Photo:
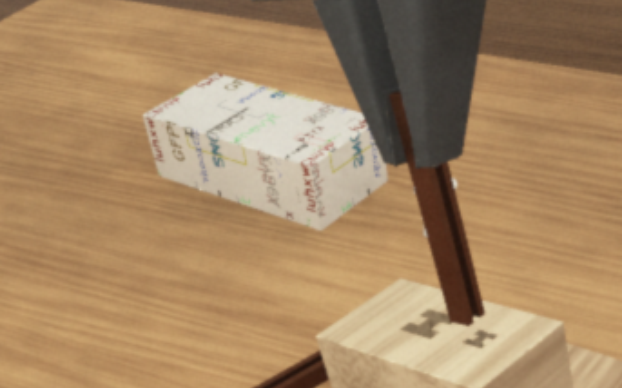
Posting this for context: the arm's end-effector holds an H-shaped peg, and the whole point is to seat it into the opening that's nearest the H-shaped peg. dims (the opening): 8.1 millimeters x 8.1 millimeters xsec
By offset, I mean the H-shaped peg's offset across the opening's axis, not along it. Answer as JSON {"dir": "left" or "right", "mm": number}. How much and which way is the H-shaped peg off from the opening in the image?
{"dir": "left", "mm": 2.4}
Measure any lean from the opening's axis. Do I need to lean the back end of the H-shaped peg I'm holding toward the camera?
Yes.
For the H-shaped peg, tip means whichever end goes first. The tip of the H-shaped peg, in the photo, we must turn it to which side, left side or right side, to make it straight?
left
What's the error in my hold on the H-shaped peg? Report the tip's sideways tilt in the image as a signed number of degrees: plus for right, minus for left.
2°
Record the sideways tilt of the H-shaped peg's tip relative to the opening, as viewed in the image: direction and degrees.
Right, 2°
